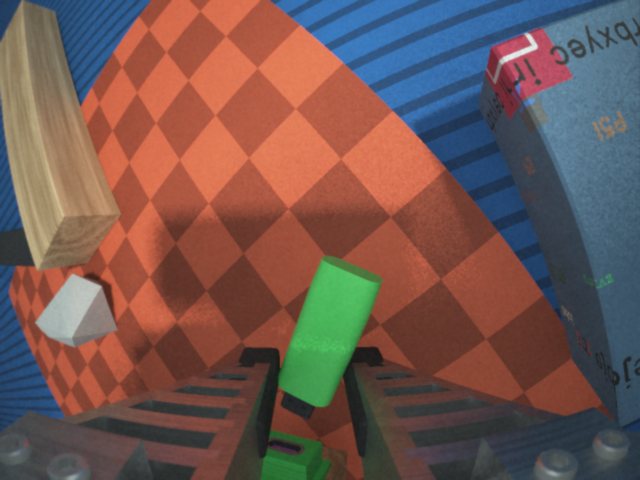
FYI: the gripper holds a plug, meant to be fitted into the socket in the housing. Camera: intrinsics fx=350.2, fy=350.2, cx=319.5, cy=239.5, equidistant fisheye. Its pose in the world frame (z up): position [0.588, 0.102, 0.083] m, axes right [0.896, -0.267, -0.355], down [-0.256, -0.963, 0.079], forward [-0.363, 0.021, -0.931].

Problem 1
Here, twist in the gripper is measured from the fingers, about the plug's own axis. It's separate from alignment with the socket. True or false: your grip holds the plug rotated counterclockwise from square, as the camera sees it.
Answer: False
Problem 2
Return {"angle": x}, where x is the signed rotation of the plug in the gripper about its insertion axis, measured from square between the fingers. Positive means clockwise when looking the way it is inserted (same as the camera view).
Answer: {"angle": 22}
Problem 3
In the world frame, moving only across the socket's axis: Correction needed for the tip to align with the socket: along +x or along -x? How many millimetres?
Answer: -x, 2 mm
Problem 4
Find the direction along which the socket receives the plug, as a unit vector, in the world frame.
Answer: [-0.29, -0.96, 0.00]
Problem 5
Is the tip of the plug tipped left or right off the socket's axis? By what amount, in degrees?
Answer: left, 18°
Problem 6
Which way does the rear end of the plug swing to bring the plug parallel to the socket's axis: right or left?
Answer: left
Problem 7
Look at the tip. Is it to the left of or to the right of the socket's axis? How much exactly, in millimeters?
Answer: right, 3 mm
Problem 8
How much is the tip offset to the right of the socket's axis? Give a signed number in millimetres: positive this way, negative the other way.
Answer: 3
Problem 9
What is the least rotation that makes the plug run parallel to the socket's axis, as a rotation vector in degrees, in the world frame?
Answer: [-1, 0, 20]
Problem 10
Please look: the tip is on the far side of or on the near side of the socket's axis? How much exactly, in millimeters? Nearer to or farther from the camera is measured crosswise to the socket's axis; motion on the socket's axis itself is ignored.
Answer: 0 mm
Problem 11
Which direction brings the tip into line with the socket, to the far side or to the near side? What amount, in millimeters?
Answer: 0 mm
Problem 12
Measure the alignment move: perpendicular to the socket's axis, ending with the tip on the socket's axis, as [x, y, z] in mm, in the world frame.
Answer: [-2.5, 0.7, 1.8]
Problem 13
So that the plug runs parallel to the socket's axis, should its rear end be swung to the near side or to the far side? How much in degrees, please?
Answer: far side, 10°
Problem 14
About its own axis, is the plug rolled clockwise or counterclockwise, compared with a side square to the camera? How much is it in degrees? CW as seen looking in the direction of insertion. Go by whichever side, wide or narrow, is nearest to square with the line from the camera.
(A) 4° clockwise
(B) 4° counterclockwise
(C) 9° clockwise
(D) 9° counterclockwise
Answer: C
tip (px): [295, 411]
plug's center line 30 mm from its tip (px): [336, 309]
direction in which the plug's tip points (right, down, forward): [-0.32, 0.92, 0.21]
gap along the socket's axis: 11 mm
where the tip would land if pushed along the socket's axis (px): [296, 445]
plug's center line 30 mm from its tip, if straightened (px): [292, 296]
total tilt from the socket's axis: 20°
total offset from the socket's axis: 3 mm
